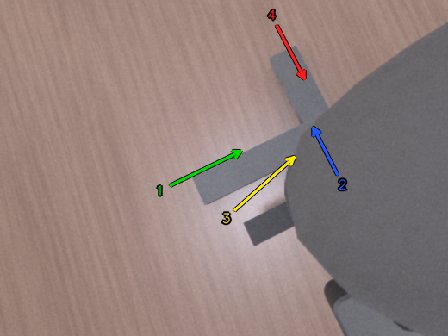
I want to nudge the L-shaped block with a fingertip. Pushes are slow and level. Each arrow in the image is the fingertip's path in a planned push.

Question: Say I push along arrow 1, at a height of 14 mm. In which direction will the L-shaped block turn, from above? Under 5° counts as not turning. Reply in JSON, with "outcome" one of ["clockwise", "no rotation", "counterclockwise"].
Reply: {"outcome": "no rotation"}
